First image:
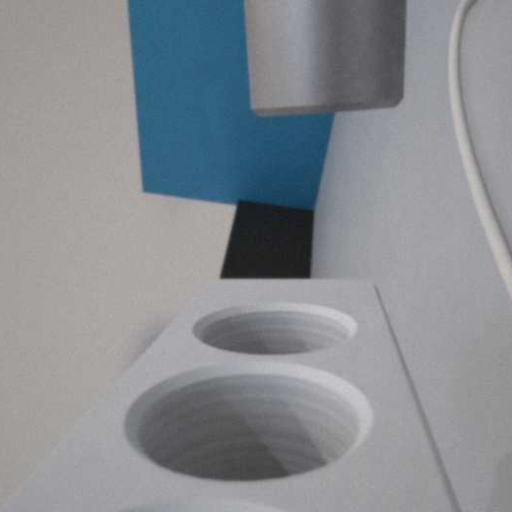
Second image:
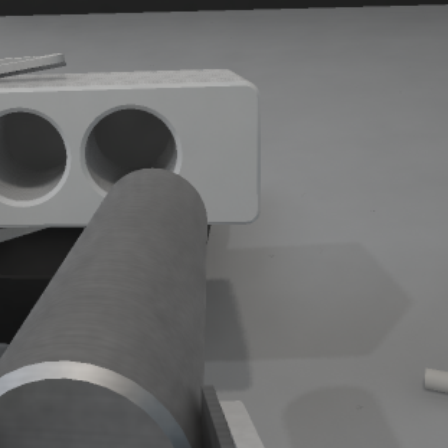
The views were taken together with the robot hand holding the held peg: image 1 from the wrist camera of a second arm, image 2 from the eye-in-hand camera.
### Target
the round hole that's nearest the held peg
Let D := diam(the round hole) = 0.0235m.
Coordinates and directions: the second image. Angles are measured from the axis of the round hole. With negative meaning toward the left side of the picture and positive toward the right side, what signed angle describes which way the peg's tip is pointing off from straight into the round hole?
+5°
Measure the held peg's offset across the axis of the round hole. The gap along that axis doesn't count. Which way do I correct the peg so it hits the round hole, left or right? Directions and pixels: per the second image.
left
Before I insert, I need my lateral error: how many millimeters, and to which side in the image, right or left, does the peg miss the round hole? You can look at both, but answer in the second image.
5.3 mm, right
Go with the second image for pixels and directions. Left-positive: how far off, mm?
-5.3 mm
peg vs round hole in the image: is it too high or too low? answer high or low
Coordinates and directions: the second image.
low
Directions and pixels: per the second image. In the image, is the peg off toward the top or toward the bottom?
Bottom
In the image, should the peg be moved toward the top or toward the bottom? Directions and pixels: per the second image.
Top
